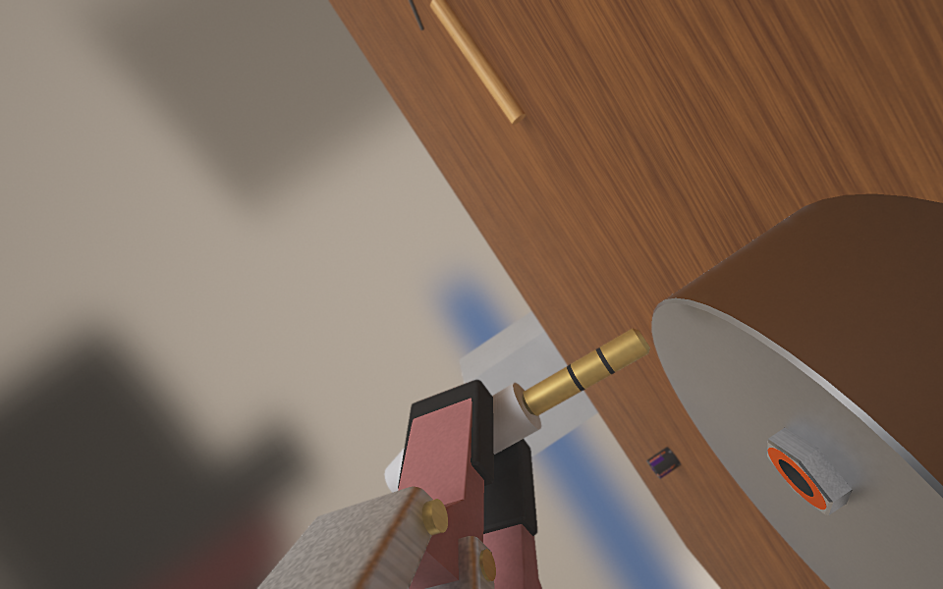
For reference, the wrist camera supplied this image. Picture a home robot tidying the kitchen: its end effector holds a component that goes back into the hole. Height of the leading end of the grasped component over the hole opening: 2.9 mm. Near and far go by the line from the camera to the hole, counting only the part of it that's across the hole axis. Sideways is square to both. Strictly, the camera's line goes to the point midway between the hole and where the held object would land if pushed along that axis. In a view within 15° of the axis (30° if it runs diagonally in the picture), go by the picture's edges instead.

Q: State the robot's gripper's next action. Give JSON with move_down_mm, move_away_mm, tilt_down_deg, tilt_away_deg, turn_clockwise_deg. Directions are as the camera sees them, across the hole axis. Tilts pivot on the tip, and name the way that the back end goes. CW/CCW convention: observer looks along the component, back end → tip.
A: {"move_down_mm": 35.0, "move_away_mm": -9.5, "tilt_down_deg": 6, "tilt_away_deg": -12, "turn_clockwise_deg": 0}

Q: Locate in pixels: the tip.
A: (644, 338)

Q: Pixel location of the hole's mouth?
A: (795, 477)

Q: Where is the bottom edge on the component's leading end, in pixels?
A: (650, 347)

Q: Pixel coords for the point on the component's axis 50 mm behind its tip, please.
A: (456, 445)

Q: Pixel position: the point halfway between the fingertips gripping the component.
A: (473, 426)

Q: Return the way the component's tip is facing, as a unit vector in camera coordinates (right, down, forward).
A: [0.81, -0.53, -0.23]

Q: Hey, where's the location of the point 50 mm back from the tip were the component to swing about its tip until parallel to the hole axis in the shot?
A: (451, 468)

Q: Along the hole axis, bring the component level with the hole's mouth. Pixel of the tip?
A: (655, 331)

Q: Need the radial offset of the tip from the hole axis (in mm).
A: 36 mm
